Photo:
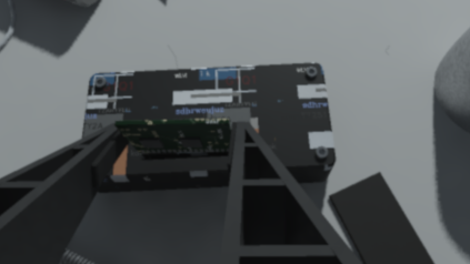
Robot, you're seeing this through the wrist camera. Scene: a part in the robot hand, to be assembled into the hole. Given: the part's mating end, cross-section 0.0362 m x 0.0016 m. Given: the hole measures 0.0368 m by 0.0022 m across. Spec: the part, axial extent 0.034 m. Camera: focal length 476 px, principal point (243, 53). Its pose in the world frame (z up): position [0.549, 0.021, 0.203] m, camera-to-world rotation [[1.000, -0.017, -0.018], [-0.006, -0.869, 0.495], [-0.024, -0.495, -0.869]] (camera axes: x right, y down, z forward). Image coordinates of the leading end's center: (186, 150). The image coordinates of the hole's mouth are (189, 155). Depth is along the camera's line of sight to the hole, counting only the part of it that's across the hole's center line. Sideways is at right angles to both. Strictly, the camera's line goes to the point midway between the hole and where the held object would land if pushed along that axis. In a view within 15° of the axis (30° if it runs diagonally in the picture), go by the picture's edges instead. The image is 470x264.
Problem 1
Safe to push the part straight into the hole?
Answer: Not yet. Tilt the part's top 2° farther from the camera, pivoting on its leading end. Turn it 2° counterclockwise, as seen from its top. Then push it straight in.

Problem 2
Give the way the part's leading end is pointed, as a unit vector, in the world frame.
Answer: [0.01, 0.05, -1.00]

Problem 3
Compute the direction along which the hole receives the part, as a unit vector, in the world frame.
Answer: [0.00, 0.00, -1.00]

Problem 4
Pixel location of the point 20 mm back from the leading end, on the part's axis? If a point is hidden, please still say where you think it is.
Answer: (178, 134)

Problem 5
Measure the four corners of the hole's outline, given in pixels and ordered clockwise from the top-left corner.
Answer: (142, 154), (236, 150), (236, 155), (141, 160)

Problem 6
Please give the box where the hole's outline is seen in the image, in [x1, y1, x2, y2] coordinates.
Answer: [141, 150, 236, 160]

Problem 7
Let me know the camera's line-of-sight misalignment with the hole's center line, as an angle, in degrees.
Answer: 19

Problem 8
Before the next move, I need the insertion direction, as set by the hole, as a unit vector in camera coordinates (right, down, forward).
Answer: [0.02, 0.49, 0.87]

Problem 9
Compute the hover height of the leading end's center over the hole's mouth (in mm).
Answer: 6.0

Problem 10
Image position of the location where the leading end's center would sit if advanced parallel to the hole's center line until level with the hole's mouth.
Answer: (188, 155)

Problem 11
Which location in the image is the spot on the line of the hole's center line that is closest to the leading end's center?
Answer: (187, 150)
